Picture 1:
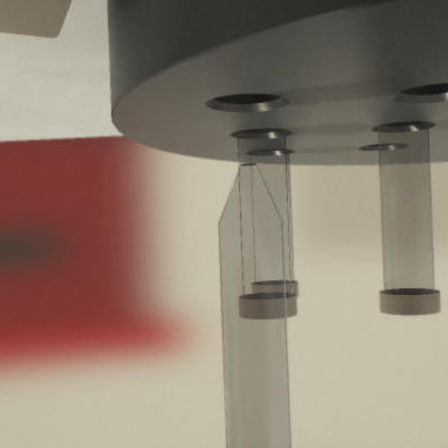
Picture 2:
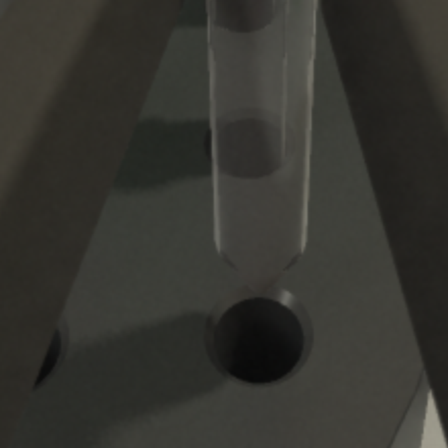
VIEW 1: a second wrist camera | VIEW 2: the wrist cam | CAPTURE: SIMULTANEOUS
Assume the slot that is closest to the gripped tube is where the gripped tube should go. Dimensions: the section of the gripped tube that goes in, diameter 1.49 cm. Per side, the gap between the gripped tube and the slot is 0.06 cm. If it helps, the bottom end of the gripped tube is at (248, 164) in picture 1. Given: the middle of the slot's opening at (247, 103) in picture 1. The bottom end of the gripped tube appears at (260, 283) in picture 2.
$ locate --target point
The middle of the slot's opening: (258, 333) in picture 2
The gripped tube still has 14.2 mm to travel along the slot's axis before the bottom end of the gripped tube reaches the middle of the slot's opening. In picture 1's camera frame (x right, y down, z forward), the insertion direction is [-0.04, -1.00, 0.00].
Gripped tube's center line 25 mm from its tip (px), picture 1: (252, 272)
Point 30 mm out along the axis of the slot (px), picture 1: (252, 232)
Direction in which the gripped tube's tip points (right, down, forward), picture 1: [-0.04, -1.00, 0.03]
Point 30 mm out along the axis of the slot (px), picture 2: (259, 223)
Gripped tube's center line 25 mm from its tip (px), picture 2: (260, 189)
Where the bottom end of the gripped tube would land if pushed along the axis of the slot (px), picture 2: (260, 333)
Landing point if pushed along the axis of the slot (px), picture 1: (246, 103)
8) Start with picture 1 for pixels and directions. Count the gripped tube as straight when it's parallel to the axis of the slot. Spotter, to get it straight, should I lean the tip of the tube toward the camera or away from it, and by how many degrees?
Toward the camera, 2.0°
